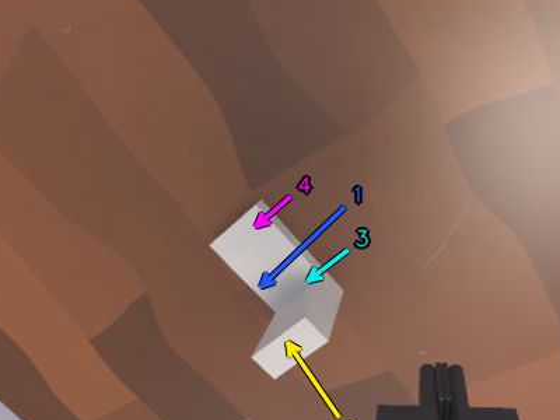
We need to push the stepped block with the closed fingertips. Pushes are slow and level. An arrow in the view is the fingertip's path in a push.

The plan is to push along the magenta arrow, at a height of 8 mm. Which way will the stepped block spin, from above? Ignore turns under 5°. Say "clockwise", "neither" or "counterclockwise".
counterclockwise
